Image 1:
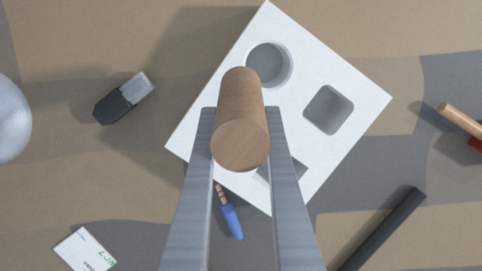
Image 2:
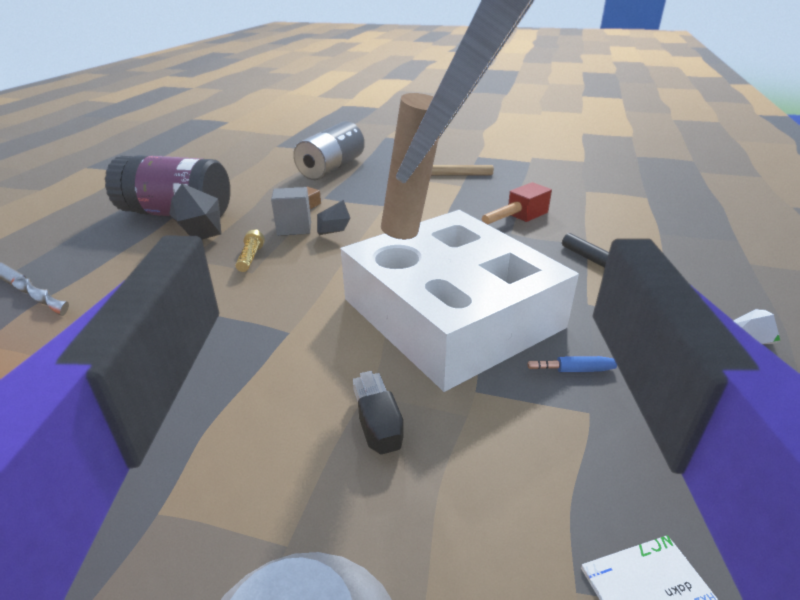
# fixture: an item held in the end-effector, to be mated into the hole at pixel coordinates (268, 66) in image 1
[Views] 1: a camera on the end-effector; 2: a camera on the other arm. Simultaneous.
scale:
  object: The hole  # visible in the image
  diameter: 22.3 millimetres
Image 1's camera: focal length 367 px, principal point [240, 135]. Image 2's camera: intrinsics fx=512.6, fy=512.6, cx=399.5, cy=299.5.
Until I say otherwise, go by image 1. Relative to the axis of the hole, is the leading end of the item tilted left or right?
right
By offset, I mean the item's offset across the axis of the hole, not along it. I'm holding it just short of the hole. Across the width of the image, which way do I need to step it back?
To the right.
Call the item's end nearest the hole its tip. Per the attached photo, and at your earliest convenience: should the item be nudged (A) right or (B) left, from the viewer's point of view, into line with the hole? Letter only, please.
A
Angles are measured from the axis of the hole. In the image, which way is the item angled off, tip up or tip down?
Tip up
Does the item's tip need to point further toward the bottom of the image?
Yes
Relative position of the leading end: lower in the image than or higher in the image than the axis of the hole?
lower
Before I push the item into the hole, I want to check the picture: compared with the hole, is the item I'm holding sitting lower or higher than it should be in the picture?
lower
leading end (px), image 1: [240, 85]
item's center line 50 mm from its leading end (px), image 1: [240, 135]
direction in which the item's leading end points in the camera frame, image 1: [0.00, -0.43, 0.90]
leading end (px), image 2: [399, 228]
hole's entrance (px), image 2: [397, 256]
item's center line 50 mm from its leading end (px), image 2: [419, 120]
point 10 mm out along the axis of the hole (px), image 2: [396, 238]
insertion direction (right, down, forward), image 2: [0.01, 0.82, 0.57]
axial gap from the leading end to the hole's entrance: 23.1 mm
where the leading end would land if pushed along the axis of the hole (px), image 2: [400, 272]
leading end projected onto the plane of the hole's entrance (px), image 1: [239, 80]
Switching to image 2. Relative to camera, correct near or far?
Far
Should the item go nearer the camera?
No
